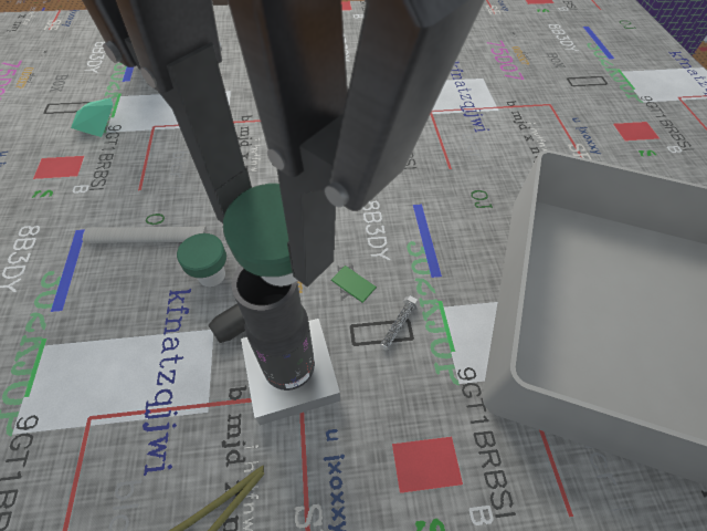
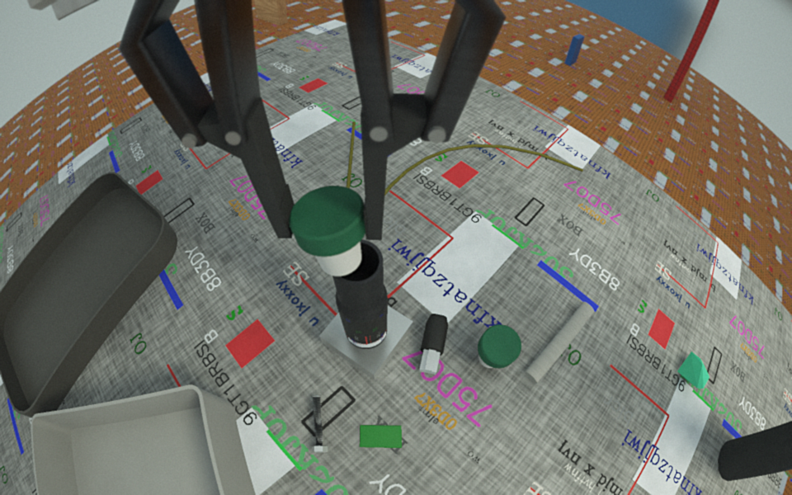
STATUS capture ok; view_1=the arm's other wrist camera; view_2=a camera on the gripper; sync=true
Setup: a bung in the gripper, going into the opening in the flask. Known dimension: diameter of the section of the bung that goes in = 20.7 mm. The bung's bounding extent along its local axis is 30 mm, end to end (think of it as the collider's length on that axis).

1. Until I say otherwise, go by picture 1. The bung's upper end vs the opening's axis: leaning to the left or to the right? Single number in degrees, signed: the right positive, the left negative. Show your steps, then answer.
Leading end at (282, 262)
20 mm back along its center line: (274, 236)
If it were straight, that would be at (275, 228)
The difference has a component of 2.2 px to the left
At about 3.11 px/mm, that's 2.2 / 3.11 = 0.7 mm
Its upper end leans asin(0.7 / 20) = 2° that way, so its leading end points to the right
Final answer: -2
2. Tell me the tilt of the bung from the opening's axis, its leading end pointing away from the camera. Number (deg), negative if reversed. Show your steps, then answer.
Leading end at (282, 262)
20 mm back along its center line: (274, 236)
If it were straight, that would be at (275, 228)
The difference has a component of 6.7 px nearer to the camera
At about 2.41 px/mm, that's 6.7 / 2.41 = 2.8 mm
Its upper end leans asin(2.8 / 20) = 8° that way, so its leading end points further from the camera
Final answer: 8
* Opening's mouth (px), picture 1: (264, 281)
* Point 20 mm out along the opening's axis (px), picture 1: (255, 251)
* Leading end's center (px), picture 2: (340, 258)
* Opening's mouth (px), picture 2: (356, 261)
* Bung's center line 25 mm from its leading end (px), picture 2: (328, 218)
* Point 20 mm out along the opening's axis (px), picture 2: (353, 236)
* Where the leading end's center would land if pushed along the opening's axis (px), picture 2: (343, 271)
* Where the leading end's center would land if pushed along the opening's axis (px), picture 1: (285, 279)
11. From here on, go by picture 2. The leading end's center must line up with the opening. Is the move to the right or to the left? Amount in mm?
Right, 6.8 mm
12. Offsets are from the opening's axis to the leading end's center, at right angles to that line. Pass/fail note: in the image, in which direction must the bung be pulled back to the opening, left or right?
Right
